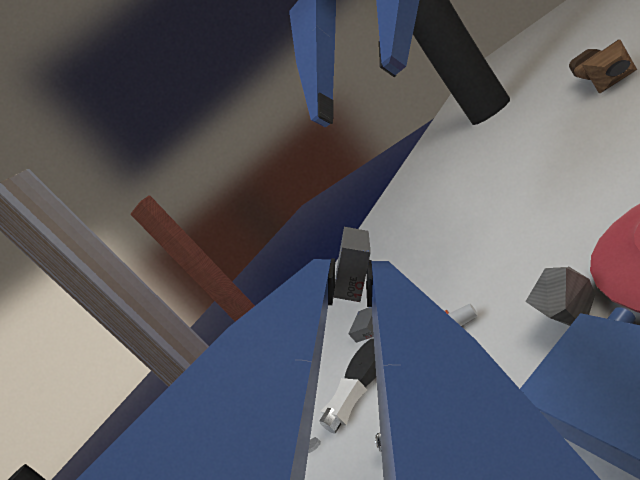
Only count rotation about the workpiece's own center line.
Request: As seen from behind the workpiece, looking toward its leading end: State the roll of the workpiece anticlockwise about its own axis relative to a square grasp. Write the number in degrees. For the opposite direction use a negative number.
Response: -9

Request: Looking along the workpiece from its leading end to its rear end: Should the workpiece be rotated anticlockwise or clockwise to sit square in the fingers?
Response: Clockwise

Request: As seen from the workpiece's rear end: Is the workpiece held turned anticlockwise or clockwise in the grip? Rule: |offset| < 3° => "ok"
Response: Clockwise

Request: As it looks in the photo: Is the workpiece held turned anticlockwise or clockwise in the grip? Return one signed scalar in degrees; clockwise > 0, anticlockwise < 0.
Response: 9

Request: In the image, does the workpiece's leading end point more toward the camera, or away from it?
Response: Away
